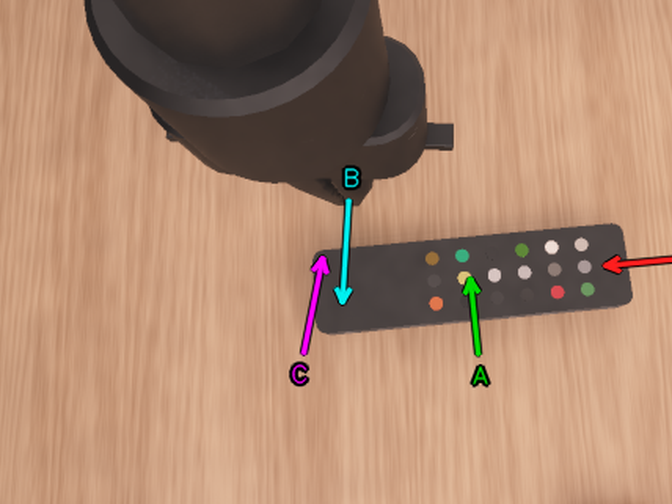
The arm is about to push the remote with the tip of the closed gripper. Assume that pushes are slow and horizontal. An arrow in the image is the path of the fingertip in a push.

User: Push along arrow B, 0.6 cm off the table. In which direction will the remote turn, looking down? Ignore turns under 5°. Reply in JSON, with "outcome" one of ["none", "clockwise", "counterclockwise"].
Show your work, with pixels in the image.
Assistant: The push goes from (348, 200) to (342, 302).
In the image, it goes mostly down.
The center of mass is at (471, 279).
The push's line passes left of the center of mass.
Pushing down, left of the center of mass, turns it counterclockwise.
Answer: {"outcome": "counterclockwise"}
